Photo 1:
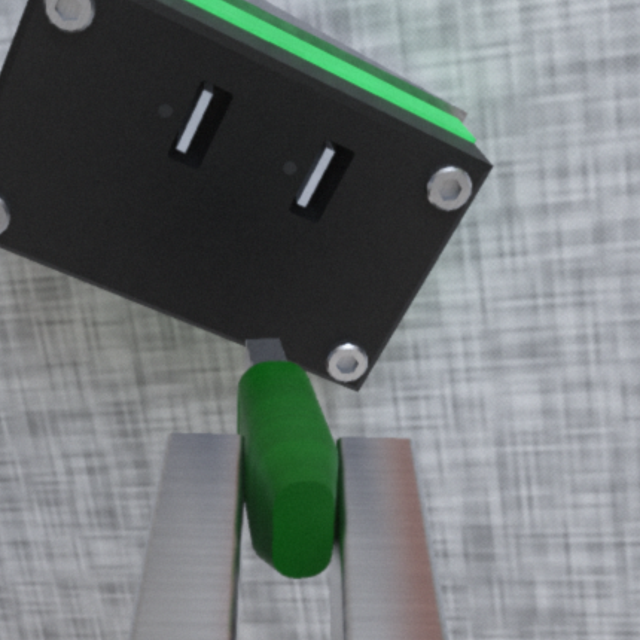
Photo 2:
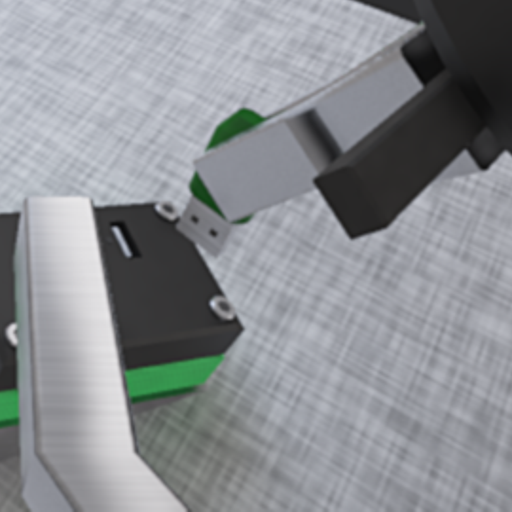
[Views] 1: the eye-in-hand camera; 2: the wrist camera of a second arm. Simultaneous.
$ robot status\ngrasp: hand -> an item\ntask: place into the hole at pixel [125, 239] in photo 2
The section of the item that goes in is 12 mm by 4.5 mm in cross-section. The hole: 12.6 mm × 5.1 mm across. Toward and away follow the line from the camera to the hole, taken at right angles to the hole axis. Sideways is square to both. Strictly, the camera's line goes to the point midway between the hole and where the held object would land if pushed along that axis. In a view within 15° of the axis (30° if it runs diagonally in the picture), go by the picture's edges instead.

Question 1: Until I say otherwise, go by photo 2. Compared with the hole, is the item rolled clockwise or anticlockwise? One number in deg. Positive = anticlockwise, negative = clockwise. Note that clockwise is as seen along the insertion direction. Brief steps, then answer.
Across its leading end, its midline runs from x=179, y=224 to x=220, y=255
Matched to the hole, that would run from x=187, y=222 to x=213, y=258
So it's rolled about 25° anticlockwise
Answer: 25
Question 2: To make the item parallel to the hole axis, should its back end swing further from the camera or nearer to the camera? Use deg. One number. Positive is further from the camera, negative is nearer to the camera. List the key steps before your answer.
If it were straight, the item would be seen about 49° from end-on
It's seen about 54° from end-on
Its back end leans 54 - 49 = 5° further from the camera, so its leading end points nearer to the camera
Answer: -5
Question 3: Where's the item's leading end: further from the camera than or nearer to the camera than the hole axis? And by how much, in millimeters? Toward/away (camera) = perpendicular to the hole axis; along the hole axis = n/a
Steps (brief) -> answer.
Photo 2: leading end at x=199, y=240, hole at x=125, y=239
Photo 1: leading end at x=261, y=380, hole at x=321, y=182
Let g be the gap along the axis, d the offset away from photo 2's camera, and s the offset to the right in photo 2
s ≈ 15.5 mm
In photo 2 it looks 9.4 mm out along the axis: 0.72 g + 0.69 d - 0.03 s = 9.4
In photo 1 it looks -15.2 mm across the axis (right is positive): 1.0 d - 0.09 s = -15.2
Solving: g = 26.9 mm, d = -13.8 mm
Answer: 13.8 mm nearer
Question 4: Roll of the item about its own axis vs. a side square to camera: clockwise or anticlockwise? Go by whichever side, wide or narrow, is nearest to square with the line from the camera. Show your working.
Across its leading end, its midline runs from x=179, y=224 to x=220, y=255
Square to the camera, that would run from x=177, y=227 to x=223, y=252
So it's rolled about 16° clockwise
Answer: clockwise
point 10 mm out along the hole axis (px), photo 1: x=328, y=204
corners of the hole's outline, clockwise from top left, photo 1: x=325, y=138, x=356, y=152, x=317, y=224, x=287, y=211
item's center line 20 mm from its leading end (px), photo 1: x=281, y=452
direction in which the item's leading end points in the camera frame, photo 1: [-0.15, -0.30, 0.94]
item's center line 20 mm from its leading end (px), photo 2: x=232, y=176
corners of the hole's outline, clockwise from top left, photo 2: x=108, y=221, x=123, y=220, x=143, y=257, x=127, y=258
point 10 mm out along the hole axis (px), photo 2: x=139, y=216
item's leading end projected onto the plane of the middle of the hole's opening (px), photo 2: x=155, y=304
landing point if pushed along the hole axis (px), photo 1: x=254, y=293
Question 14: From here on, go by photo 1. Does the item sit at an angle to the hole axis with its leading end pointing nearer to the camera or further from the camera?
further
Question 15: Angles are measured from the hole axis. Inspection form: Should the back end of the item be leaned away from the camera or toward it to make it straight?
The back end should be leaned 6° away from the camera.
